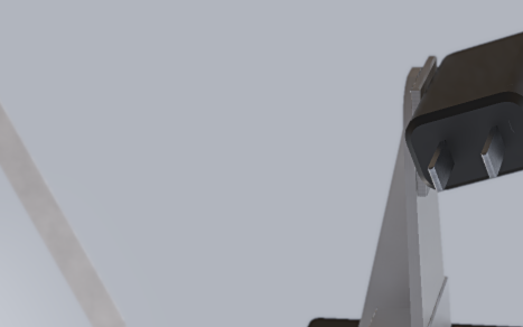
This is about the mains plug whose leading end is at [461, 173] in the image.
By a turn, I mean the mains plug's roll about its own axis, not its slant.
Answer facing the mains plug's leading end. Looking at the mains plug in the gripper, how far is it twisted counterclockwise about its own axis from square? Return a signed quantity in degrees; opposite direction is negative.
17

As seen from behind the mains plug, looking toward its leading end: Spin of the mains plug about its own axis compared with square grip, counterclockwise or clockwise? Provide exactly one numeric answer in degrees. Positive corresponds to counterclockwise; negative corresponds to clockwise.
-17

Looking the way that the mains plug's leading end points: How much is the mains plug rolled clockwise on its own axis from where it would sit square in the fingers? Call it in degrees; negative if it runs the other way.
17

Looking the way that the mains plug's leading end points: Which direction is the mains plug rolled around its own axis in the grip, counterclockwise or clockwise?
Clockwise
